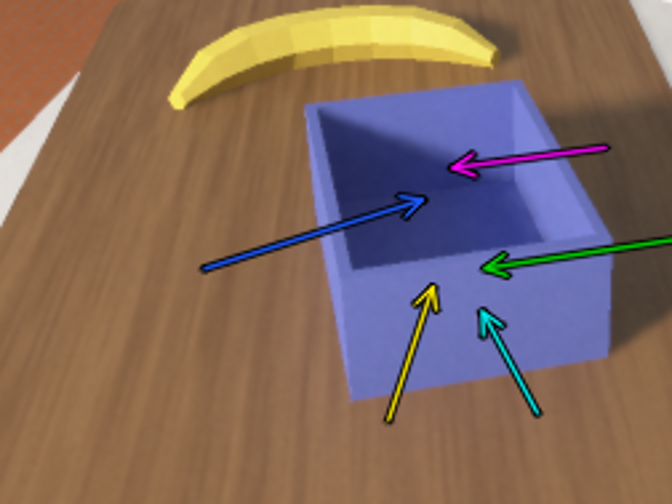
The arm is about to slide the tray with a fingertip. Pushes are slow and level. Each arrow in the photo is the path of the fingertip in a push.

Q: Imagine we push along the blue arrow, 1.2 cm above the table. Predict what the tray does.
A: It slides, and turns clockwise by about 40° (seen from above).
